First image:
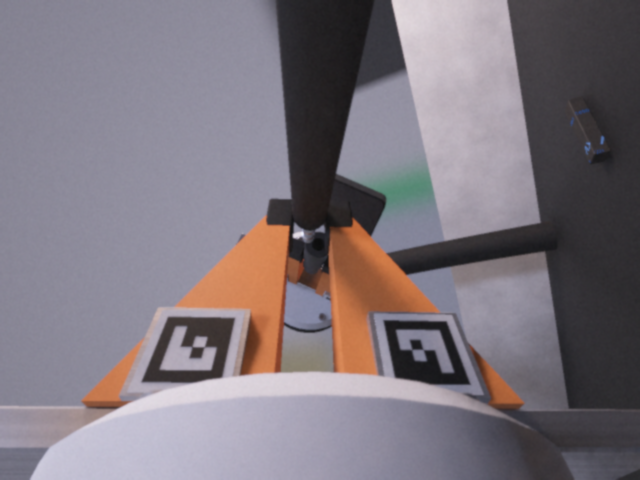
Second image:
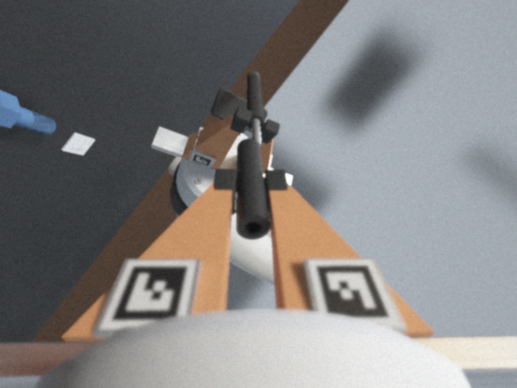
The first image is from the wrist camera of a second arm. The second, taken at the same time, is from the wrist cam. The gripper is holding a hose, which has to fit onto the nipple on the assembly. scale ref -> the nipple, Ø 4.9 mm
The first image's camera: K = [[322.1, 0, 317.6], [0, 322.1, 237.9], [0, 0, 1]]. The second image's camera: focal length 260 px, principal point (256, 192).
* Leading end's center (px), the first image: (318, 244)
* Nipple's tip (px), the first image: (308, 238)
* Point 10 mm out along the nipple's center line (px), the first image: (307, 244)
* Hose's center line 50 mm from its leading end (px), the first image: (312, 263)
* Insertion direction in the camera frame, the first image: [0.05, -0.27, -0.96]
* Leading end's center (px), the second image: (248, 148)
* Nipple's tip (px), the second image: (256, 144)
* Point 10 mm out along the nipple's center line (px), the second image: (257, 155)
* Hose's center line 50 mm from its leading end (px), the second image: (252, 220)
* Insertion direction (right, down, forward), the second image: [-0.03, -0.63, 0.78]
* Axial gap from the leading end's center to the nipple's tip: 5.0 mm
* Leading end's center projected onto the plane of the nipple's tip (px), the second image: (248, 143)
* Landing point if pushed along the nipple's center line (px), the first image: (319, 241)
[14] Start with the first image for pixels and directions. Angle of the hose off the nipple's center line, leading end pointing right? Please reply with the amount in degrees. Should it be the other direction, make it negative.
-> 1
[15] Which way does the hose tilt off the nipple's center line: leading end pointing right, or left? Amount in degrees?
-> Right, 1 degree
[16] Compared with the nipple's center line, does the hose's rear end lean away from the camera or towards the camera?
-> Away
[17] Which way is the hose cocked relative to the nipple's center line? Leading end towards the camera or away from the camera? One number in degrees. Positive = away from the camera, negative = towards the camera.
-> -3
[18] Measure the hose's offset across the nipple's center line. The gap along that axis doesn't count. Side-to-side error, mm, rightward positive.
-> 4.3 mm
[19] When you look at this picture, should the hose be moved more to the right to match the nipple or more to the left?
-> left
